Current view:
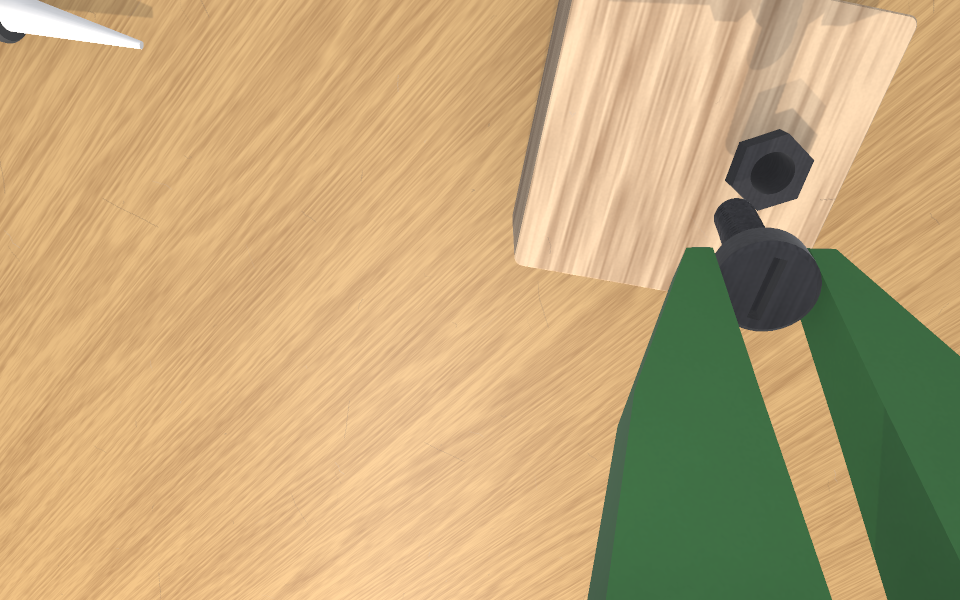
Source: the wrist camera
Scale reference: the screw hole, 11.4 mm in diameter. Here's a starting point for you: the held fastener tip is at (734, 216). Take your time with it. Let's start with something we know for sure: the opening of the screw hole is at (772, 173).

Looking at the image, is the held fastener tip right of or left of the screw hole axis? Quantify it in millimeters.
left, 12.4 mm

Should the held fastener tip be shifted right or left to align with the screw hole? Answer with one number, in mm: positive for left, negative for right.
-12.4

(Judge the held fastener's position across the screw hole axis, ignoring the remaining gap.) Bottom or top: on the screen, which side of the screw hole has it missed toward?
bottom

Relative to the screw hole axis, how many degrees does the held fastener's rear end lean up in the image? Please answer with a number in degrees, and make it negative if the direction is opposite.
1

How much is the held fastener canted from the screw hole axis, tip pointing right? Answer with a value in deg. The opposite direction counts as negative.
12

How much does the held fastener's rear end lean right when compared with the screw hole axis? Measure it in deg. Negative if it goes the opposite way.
-12
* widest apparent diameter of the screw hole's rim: 48 px
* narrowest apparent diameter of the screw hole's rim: 38 px
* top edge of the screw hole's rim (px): (777, 151)
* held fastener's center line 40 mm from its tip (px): (762, 280)
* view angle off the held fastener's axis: 20°
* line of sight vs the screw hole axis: 28°
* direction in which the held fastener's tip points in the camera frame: [0.23, -0.43, 0.87]
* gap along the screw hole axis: 11.3 mm
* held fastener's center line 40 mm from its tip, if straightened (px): (806, 285)
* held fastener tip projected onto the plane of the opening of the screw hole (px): (719, 202)
